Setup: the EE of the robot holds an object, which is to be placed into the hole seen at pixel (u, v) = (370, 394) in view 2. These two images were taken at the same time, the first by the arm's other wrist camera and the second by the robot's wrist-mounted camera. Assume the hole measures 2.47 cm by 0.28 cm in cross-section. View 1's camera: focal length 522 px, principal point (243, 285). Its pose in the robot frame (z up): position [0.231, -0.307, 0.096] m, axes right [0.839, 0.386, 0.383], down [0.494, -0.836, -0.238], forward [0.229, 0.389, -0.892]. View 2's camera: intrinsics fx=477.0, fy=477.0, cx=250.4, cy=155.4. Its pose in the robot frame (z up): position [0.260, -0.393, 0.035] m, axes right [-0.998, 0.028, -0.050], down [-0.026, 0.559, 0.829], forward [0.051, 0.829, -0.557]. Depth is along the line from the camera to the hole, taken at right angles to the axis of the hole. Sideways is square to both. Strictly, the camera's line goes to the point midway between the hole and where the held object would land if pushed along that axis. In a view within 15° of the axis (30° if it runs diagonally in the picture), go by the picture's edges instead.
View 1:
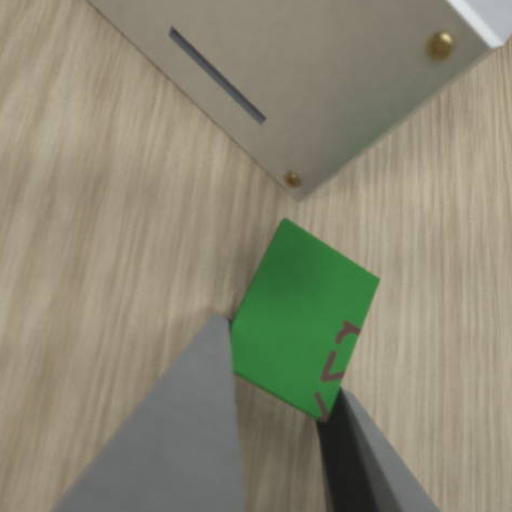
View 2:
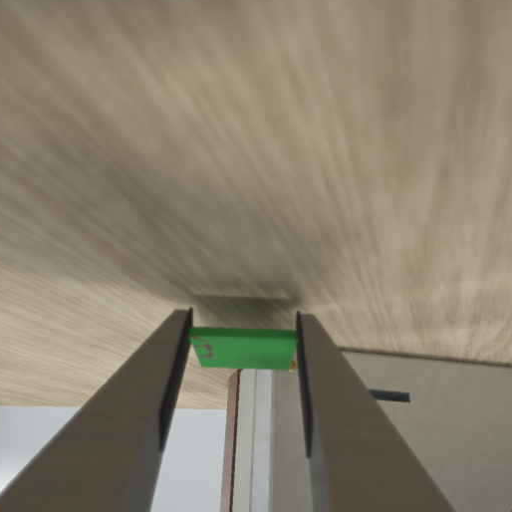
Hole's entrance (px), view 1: (217, 76)
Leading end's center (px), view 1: (331, 249)
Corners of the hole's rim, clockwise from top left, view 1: (171, 25), (266, 118), (260, 125), (167, 35)
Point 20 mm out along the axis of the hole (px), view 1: (151, 137)
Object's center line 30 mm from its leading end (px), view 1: (274, 382)
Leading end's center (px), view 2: (245, 364)
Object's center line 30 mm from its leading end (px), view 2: (243, 335)
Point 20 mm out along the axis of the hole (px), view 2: (401, 384)
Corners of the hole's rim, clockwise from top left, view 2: (330, 385), (409, 392), (410, 402), (331, 396)
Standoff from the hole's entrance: 8.6 mm
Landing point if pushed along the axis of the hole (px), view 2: (240, 370)
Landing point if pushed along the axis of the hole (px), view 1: (351, 222)
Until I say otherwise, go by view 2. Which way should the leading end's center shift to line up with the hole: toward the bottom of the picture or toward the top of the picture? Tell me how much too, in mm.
Down, 21.7 mm
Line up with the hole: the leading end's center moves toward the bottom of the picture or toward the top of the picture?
Down
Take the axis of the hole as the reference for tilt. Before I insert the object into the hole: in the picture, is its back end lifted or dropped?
Lifted
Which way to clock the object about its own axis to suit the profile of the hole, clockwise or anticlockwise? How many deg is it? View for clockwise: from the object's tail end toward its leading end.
Clockwise, 1 degree
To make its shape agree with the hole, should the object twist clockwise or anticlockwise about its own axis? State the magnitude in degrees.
Clockwise, 1 degree
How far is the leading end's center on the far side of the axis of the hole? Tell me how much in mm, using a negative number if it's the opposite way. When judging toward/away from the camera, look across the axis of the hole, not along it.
-33.4
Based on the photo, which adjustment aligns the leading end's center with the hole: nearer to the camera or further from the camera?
Further
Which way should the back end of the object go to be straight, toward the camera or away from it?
Away from the camera, by 10°.
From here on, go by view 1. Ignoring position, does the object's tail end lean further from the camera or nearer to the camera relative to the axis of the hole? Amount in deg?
Further, 2 degrees
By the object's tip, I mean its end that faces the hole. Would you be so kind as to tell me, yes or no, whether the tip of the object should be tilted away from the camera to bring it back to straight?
Yes
